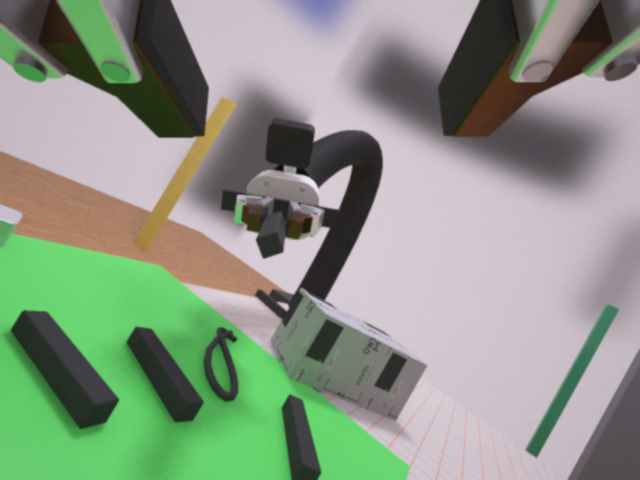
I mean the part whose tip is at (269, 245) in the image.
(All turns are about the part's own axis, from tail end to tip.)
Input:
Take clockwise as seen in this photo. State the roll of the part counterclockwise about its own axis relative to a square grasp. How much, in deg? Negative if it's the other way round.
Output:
28

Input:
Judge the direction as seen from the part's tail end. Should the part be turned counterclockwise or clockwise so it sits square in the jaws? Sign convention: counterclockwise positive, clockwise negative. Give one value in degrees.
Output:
28

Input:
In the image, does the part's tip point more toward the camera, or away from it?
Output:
Toward

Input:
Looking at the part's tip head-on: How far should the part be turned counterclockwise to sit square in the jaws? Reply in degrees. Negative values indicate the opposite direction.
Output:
-28
